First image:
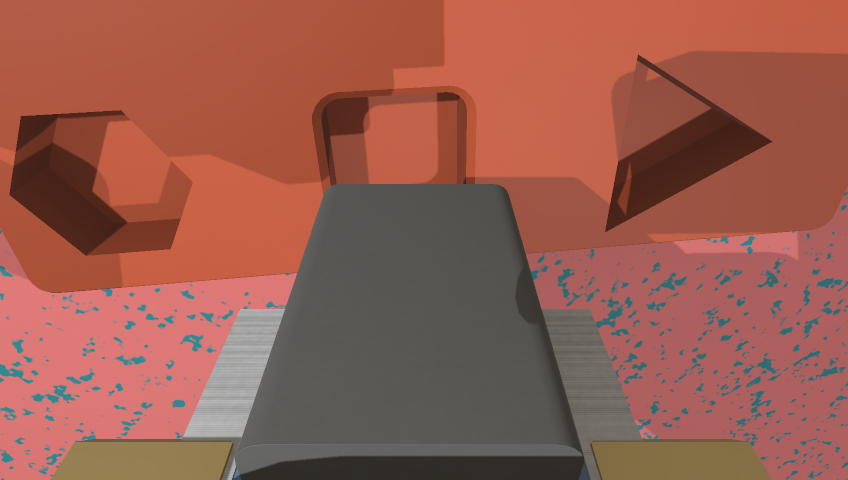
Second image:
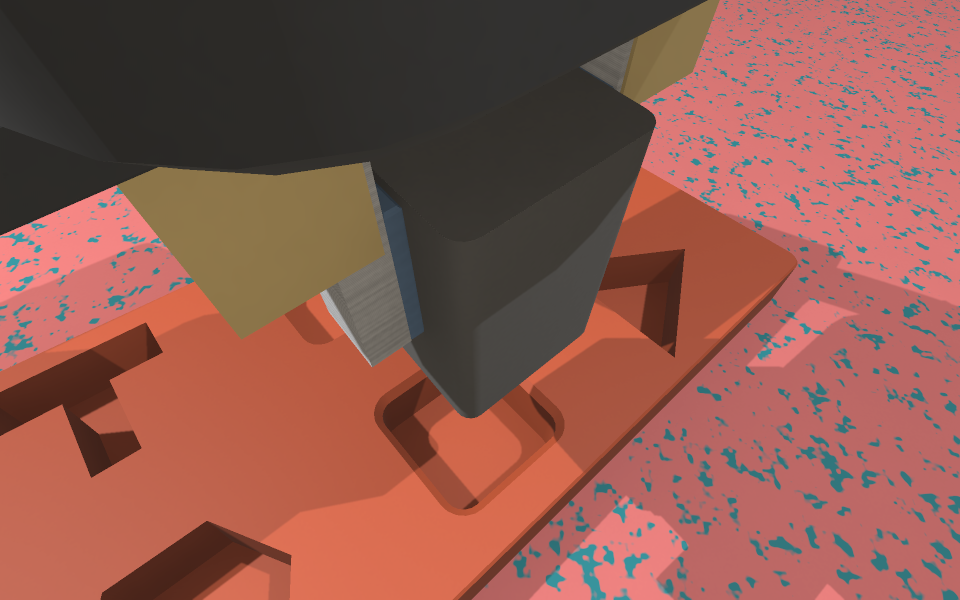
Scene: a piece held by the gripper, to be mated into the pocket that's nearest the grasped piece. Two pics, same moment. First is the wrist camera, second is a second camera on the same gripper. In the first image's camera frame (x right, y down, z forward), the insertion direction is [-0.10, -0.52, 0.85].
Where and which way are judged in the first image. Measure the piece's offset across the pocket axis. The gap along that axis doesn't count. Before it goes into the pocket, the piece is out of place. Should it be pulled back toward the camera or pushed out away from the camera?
Pulled back
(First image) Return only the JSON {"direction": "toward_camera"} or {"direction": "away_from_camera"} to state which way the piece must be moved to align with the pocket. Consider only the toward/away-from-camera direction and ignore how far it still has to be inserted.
{"direction": "toward_camera"}
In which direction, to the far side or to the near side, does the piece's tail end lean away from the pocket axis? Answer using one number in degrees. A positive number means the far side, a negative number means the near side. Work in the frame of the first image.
3
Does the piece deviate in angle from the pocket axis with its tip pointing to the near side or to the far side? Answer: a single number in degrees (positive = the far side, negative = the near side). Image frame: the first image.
-3
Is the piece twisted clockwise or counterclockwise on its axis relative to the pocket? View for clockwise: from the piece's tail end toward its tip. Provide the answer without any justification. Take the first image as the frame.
Clockwise
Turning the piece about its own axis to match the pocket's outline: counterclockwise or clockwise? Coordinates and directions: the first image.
Counterclockwise
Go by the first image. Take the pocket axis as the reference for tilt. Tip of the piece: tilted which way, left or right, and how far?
6° to the right
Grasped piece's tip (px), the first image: (416, 259)
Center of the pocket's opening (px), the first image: (398, 167)
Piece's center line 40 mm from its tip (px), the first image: (412, 468)
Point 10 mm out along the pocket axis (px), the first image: (400, 184)
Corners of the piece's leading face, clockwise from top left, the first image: (321, 183), (511, 183), (495, 321), (339, 321)
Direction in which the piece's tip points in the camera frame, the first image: [0.00, -0.57, 0.82]
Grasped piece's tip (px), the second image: (479, 317)
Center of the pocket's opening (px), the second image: (469, 416)
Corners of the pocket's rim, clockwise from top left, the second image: (374, 409), (475, 338), (565, 423), (461, 516)
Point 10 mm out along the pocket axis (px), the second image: (470, 397)
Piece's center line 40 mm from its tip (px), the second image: (479, 156)
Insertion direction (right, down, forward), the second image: [-0.04, 0.65, 0.76]
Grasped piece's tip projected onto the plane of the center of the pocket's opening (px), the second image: (473, 415)
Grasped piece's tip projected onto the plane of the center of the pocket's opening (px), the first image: (402, 169)
